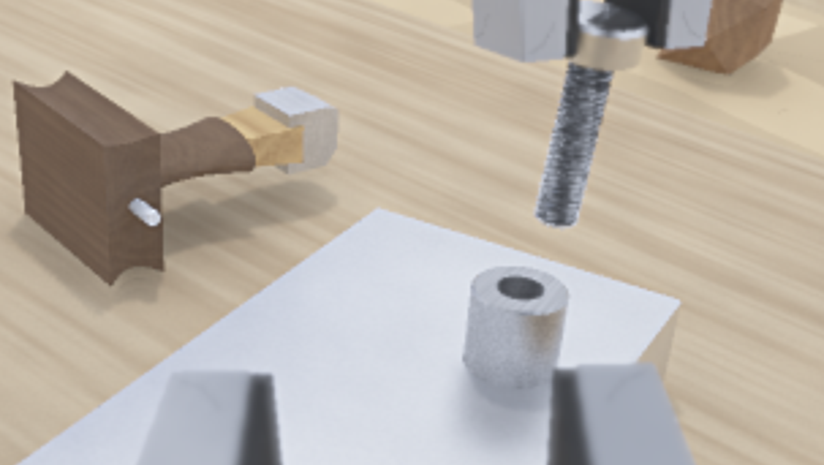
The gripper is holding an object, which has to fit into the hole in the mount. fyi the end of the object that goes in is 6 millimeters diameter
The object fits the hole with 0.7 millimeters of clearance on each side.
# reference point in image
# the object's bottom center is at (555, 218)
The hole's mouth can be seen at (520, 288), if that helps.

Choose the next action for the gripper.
Tilt the object's back end 4 degrees left, pivoting on its bottom. Move the object 3.5 mm left and 16.1 mm away from the camera. Then guide it straight in.
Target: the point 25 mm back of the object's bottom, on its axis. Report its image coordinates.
(597, 37)
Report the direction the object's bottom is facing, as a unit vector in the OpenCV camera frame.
[-0.15, 0.81, 0.57]
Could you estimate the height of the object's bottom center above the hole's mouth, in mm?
19.6 mm
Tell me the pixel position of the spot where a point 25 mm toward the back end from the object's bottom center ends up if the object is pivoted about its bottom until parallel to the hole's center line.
(583, 33)
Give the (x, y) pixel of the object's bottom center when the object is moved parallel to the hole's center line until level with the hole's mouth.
(536, 345)
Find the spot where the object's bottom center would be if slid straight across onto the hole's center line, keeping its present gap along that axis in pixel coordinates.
(537, 167)
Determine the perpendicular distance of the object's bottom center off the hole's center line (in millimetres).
16.4 mm
